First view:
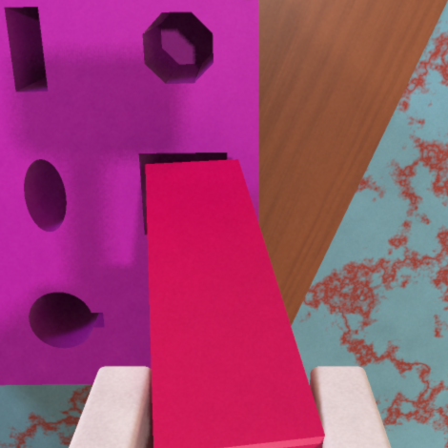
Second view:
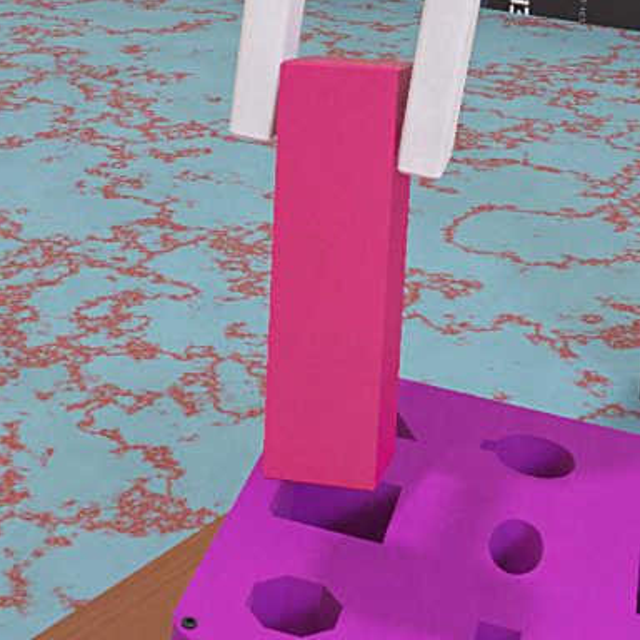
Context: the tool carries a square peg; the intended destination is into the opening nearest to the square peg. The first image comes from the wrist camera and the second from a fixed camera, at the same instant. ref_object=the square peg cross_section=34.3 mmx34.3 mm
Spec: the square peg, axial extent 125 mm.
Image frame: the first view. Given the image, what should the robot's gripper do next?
Tilt the square peg's back end 10.3° left and 9.1° to the near side, pivoting on its tip. Move the square peg 3.8 mm left and 2.5 mm to the far side. Then slide it straight in.
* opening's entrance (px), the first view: x=184, y=194
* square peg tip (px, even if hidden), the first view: x=193, y=200
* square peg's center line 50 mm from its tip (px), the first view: x=206, y=281
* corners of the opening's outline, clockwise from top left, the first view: x=138, y=153, x=227, y=152, x=228, y=233, x=144, y=234
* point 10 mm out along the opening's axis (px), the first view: x=182, y=203
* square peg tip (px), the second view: x=329, y=468
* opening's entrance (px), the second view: x=338, y=500
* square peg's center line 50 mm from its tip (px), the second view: x=338, y=310
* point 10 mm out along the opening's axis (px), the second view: x=343, y=473
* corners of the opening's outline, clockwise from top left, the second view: x=298, y=460, x=402, y=486, x=382, y=544, x=271, y=515
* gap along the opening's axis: 11.5 mm
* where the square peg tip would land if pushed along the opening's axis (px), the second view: x=324, y=499
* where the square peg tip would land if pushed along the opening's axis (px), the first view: x=195, y=190
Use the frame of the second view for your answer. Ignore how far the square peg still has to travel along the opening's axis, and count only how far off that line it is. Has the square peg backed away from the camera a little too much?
No
